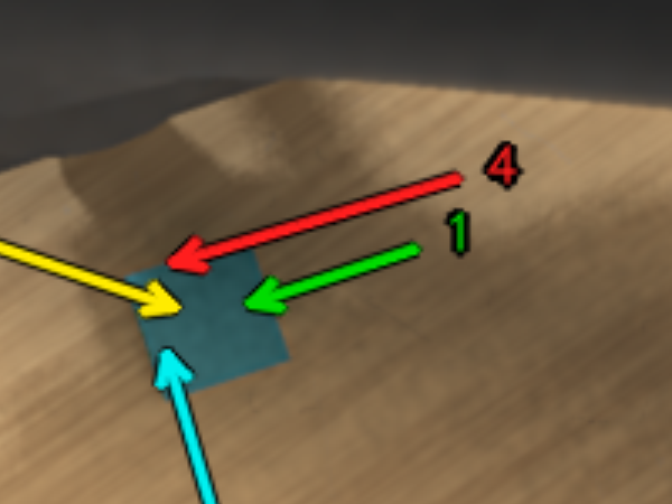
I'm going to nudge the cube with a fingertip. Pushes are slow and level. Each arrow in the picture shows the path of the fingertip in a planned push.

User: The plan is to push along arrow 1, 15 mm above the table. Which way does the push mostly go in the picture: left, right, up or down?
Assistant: left

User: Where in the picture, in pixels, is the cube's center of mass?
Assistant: (204, 319)

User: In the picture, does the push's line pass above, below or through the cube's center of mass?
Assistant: Through it

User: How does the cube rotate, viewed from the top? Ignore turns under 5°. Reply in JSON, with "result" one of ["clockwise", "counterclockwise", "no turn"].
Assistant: {"result": "no turn"}
